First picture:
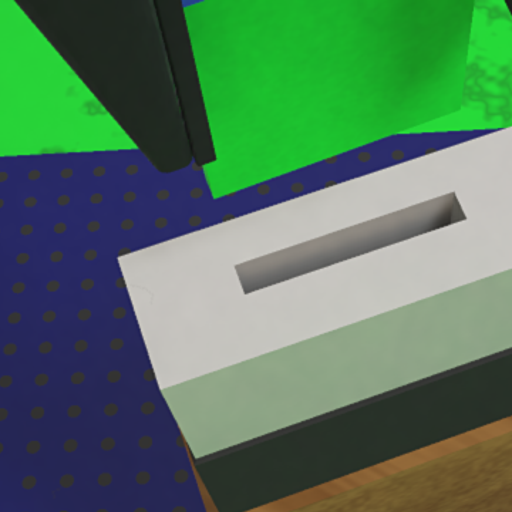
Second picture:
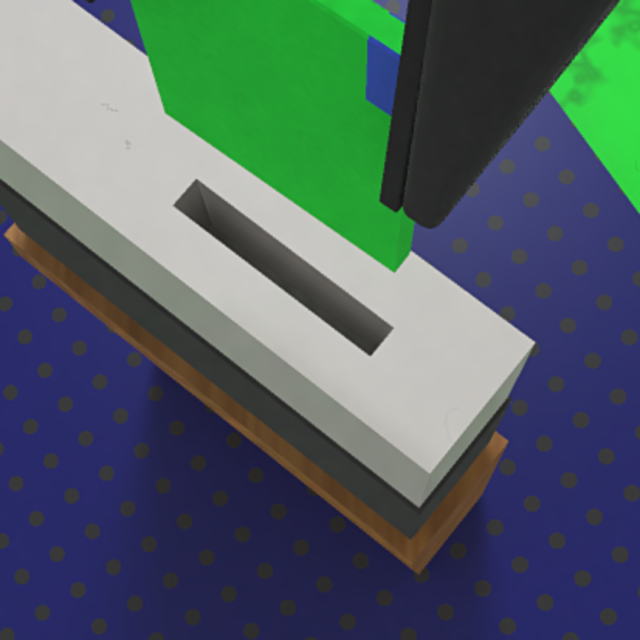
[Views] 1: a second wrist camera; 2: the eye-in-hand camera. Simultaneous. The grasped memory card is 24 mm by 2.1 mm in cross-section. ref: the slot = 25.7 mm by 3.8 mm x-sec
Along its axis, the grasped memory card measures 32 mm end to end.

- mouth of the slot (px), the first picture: (351, 242)
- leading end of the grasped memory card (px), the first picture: (334, 145)
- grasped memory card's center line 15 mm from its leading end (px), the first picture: (328, 40)
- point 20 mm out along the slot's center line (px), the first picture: (345, 135)
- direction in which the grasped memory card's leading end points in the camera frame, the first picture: [0.03, 0.35, 0.94]
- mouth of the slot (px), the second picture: (281, 265)
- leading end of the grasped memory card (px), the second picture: (285, 183)
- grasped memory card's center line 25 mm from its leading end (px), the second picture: (265, 13)
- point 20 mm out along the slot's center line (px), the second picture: (264, 184)
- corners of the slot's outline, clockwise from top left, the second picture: (196, 178), (394, 327), (370, 356), (172, 205)
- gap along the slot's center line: 20 mm
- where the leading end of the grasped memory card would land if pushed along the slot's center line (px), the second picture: (298, 266)
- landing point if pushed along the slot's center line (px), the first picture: (342, 254)

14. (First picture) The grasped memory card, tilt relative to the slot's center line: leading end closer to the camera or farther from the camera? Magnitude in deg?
farther, 1°

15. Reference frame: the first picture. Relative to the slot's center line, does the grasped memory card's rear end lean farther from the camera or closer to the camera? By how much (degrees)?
closer, 1°

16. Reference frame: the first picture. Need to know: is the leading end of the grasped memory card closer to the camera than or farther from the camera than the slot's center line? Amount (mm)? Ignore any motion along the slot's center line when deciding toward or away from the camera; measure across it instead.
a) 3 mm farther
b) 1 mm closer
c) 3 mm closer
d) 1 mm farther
b

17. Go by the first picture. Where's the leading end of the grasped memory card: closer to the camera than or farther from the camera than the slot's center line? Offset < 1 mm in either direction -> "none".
closer

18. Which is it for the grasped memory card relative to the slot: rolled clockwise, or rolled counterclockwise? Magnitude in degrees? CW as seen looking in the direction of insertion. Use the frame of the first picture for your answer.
counterclockwise, 2°

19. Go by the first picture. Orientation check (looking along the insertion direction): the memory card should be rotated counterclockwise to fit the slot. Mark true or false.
False

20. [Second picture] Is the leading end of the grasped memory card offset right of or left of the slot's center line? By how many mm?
right, 2 mm

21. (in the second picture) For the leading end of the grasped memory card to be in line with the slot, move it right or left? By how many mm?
left, 2 mm
